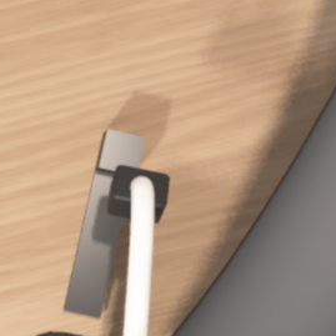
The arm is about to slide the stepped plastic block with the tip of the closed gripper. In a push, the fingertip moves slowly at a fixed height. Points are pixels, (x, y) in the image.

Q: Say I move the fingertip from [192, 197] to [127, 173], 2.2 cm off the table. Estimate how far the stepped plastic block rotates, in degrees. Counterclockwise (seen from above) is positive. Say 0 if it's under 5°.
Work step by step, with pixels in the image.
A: In the image, it goes mostly left.
The center of mass is at [108, 199].
The push's line passes above the center of mass.
Pushing left, above the center of mass, turns it counterclockwise.
Answer: 12
